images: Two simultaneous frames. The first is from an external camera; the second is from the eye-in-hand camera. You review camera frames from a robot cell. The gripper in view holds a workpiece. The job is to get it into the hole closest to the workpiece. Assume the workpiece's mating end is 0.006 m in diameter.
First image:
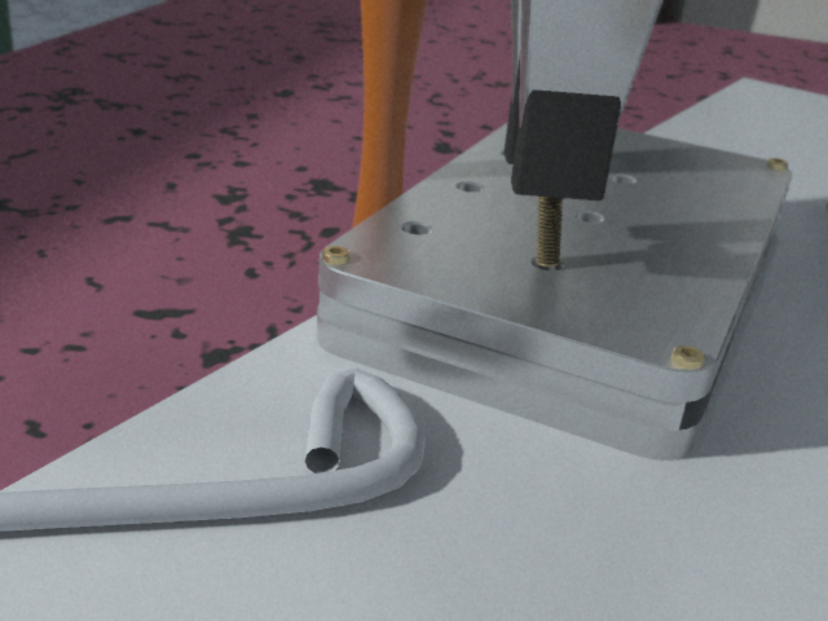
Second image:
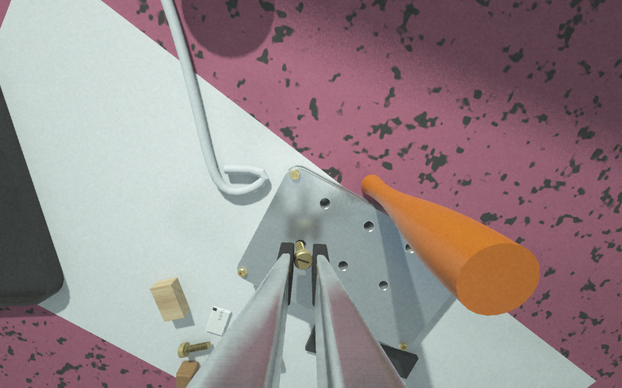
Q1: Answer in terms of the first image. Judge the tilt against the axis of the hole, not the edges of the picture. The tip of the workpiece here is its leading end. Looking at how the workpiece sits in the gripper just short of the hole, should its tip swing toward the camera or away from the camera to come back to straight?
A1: Its tip should swing 6° away from the camera.
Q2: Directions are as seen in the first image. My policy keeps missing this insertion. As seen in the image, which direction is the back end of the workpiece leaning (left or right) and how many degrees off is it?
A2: Left, 7 degrees
